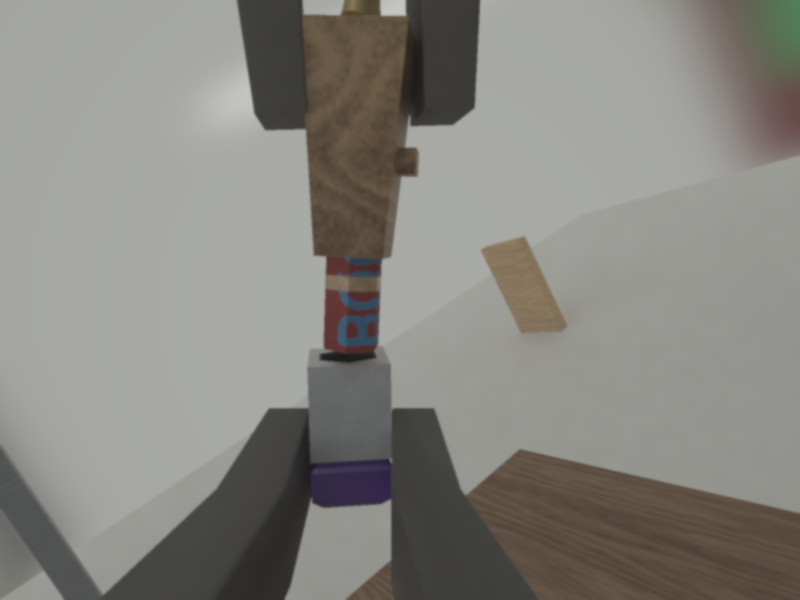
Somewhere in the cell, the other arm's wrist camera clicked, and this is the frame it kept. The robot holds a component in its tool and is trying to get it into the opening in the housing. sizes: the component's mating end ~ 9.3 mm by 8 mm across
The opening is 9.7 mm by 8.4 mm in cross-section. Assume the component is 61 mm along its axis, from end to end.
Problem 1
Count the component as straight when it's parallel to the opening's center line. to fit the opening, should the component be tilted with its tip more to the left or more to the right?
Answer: right
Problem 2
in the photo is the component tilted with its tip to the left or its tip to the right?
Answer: left
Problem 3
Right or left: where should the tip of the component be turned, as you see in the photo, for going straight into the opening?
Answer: right
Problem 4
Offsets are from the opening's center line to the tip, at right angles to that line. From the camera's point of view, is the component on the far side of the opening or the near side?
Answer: The near side
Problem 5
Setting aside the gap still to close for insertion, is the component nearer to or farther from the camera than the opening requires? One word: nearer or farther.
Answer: nearer
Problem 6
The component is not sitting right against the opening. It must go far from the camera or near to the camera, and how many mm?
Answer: Far from the camera, by 5.5 mm.
